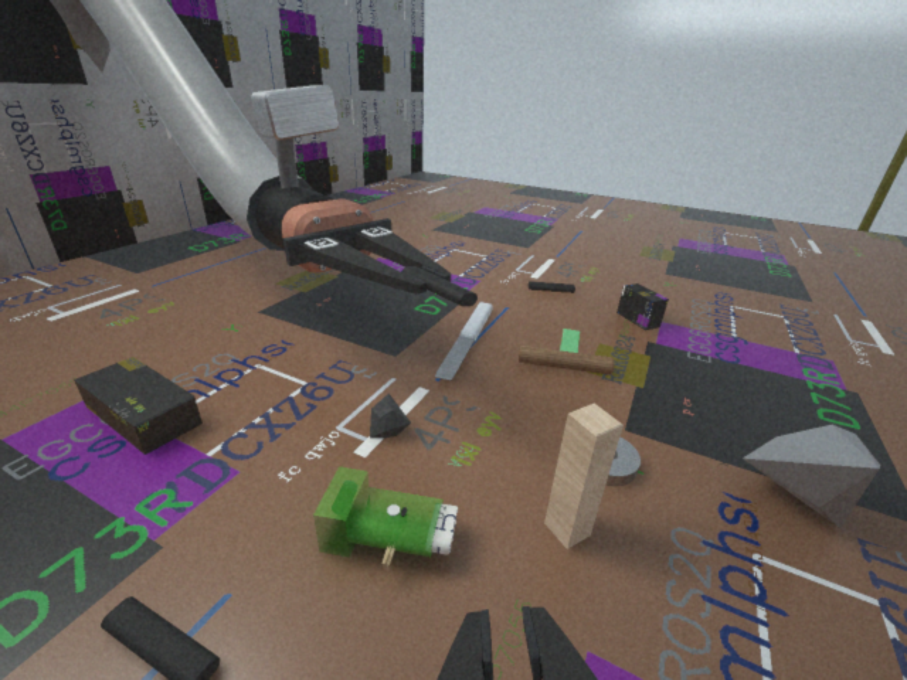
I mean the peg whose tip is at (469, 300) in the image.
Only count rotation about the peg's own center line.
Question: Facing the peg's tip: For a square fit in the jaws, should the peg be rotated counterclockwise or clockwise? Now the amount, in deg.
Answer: counterclockwise, 14°
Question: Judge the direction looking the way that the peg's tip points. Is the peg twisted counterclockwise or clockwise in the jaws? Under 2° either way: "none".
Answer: counterclockwise
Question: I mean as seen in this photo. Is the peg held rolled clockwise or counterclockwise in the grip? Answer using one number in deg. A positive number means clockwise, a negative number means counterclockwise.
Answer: 14
